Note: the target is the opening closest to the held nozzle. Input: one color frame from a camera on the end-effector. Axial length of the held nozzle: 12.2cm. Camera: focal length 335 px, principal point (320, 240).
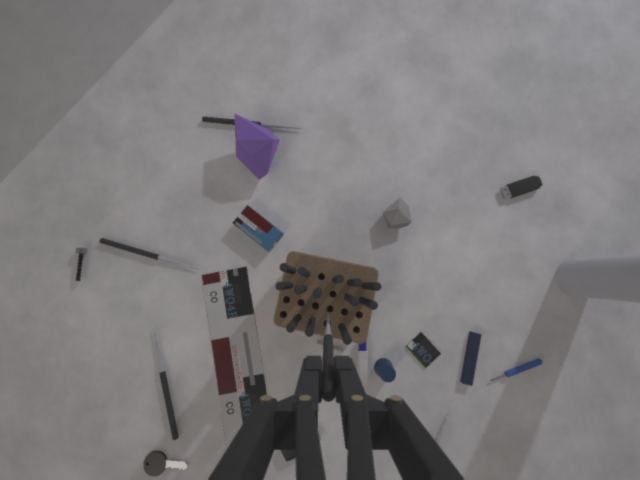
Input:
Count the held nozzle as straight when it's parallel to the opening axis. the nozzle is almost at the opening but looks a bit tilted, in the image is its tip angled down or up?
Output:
its tip is angled up.

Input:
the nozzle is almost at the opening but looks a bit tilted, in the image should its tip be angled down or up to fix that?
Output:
its tip should be angled down.

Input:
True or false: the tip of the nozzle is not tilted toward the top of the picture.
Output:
False

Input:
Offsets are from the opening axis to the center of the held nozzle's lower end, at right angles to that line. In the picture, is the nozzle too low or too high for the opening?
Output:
It's too low in the picture.

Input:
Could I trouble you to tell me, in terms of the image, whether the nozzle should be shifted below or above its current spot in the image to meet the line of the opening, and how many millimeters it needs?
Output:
Above, 3.2 mm

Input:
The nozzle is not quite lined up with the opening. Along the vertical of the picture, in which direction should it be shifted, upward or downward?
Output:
Upward

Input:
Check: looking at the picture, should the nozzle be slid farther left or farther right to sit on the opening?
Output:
Farther right
